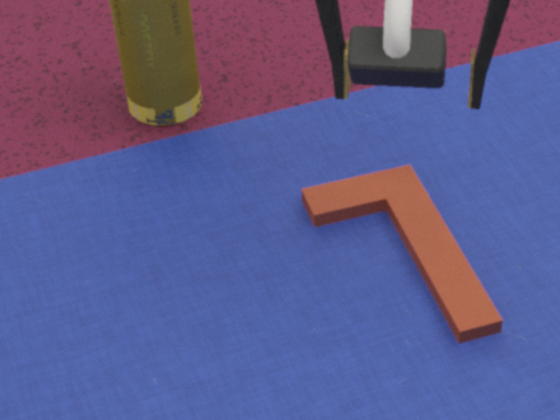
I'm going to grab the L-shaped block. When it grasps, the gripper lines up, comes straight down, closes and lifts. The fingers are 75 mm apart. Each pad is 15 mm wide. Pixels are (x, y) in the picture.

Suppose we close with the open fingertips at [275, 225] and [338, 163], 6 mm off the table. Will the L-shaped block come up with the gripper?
No
